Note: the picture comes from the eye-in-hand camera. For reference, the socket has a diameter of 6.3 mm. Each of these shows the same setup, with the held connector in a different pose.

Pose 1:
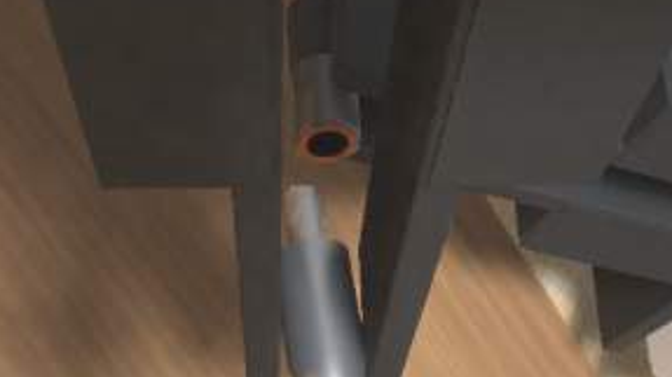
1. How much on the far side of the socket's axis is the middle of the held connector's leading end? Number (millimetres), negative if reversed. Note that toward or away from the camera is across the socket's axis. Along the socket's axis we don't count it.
+0.1
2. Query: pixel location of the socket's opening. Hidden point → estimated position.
(327, 143)
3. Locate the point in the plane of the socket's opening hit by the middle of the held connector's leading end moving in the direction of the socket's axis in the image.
(297, 146)
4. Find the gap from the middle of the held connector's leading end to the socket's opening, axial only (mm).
7.8 mm

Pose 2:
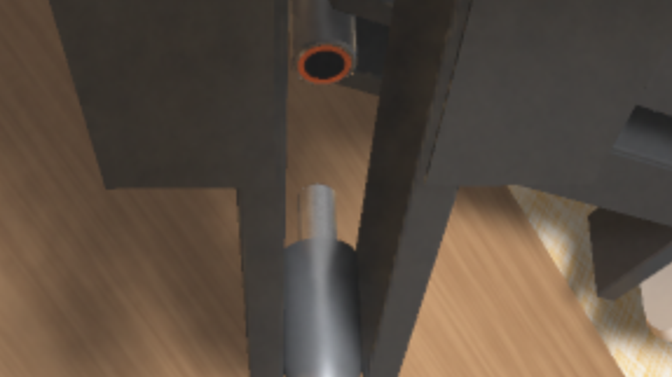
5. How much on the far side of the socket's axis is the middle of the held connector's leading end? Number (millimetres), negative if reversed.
+1.4
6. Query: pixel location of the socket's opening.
(324, 64)
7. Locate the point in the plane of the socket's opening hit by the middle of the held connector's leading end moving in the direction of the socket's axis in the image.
(309, 72)
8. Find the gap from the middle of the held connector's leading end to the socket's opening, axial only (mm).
20.9 mm

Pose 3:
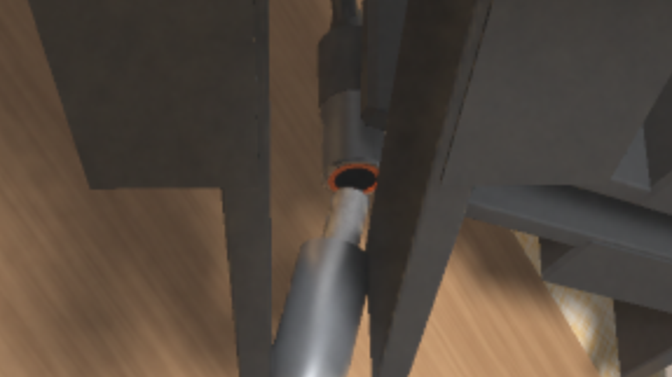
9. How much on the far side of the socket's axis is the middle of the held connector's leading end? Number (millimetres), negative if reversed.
-1.5
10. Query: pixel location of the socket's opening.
(355, 180)
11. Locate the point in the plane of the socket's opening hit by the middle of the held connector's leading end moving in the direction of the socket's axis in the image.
(351, 174)
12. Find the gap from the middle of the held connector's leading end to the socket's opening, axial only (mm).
3.5 mm

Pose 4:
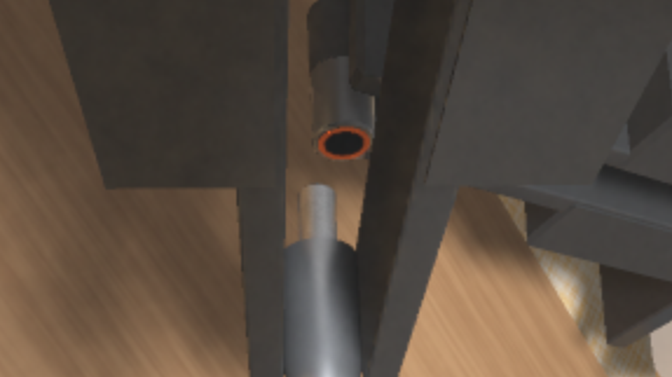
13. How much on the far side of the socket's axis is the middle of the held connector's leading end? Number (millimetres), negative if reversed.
-4.7
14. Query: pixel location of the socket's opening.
(344, 143)
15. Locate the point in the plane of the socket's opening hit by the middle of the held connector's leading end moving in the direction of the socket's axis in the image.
(313, 126)
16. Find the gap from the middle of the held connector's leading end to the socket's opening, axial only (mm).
11.0 mm

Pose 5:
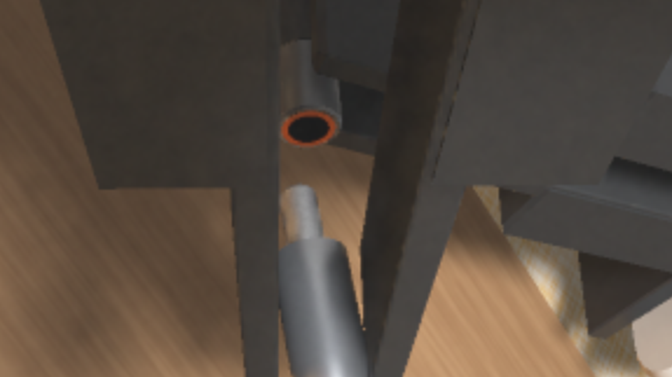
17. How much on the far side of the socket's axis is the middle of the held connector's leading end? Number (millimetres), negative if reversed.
-0.2
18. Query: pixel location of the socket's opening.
(308, 129)
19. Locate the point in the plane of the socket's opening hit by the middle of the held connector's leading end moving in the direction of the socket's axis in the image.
(292, 129)
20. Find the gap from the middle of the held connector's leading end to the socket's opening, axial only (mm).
10.8 mm

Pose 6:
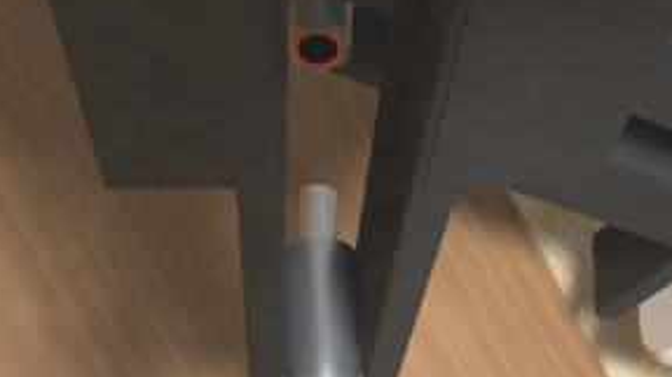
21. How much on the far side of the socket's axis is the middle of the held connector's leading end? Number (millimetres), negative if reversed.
+2.0
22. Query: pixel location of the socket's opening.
(317, 49)
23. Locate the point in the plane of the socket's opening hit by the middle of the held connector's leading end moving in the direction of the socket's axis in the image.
(321, 59)
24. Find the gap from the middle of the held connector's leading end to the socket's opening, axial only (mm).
24.1 mm
